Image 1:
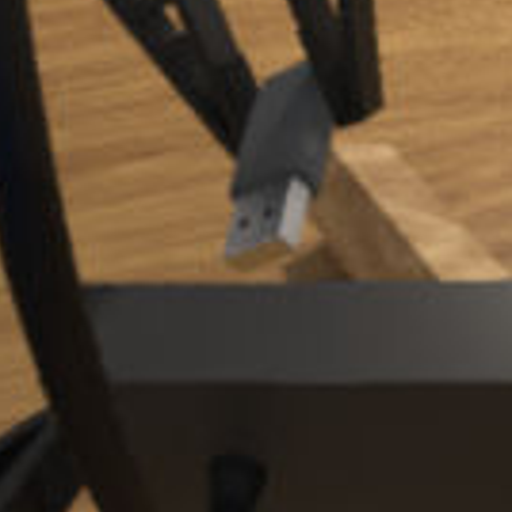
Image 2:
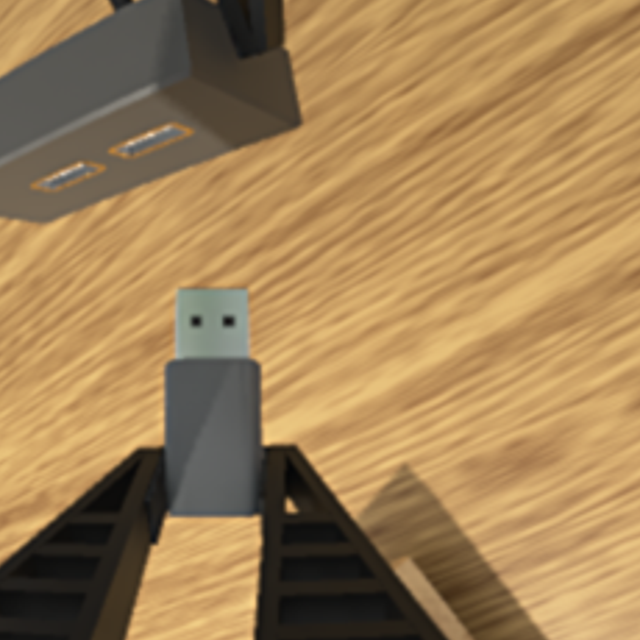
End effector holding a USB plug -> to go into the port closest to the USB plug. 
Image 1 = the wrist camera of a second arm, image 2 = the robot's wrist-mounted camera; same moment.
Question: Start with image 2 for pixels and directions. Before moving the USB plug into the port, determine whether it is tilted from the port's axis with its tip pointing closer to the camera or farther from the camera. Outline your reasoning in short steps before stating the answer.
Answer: If it were straight, the USB plug would be seen about 81° from end-on
It's seen about 75° from end-on
Its back end leans 81 - 75 = 6° closer to the camera, so its tip points farther from the camera
Answer: Farther
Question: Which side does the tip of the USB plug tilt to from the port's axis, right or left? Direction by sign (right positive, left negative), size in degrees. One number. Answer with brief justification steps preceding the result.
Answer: Tip at (212, 291)
30 mm back along its center line: (214, 473)
If it were straight, that would be at (244, 470)
The difference has a component of 30.2 px left
At about 6.16 px/mm, that's 30.2 / 6.16 = 4.9 mm
Its back end leans asin(4.9 / 30) = 9° that way, so its tip points right
Answer: 9
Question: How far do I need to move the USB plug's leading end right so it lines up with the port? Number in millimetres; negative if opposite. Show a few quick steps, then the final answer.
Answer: Tip at (212, 291), port at (150, 141)
Gap along the axis ≈ 27.2 mm
Pushed straight in, it lands at (188, 139)
Its miss has a component of 38.1 px right
Scale that way ≈ 5.8 px/mm
Offset = 38.1 / 5.8 = 6.6 mm
Answer: -6.6
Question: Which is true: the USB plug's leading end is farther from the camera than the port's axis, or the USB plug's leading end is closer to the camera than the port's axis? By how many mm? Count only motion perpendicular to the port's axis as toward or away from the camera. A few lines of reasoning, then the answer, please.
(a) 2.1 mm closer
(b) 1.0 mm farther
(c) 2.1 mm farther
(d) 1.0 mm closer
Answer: Image 2: tip at (212, 291), port at (150, 141)
Image 1: tip at (258, 256), port at (255, 369)
Let g be the gap along the axis, d the offset away from image 2's camera, and s the offset to the right in image 2
s ≈ 6.6 mm
In image 2 it looks 26.1 mm out along the axis: 0.93 g + 0.36 d - 0.01 s = 26.1
In image 1 it looks -2.7 mm across the axis (right is positive): 0.76 d - 0.65 s = -2.7
Solving: g = 27.3 mm, d = 2.1 mm
Answer: c
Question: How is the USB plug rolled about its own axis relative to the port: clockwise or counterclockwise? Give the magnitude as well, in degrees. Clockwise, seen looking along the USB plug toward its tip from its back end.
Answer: 32° clockwise
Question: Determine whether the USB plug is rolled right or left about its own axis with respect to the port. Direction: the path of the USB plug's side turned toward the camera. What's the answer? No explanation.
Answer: Right
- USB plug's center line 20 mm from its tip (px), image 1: (282, 157)
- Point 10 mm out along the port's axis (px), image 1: (265, 313)
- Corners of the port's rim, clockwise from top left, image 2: (112, 150), (170, 125), (188, 132), (131, 155)
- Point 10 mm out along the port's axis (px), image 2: (158, 196)
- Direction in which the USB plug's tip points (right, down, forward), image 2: [-0.03, -0.98, 0.21]
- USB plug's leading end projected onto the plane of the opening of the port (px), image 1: (229, 396)
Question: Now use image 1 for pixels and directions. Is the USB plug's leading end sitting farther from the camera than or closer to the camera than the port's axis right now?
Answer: Farther
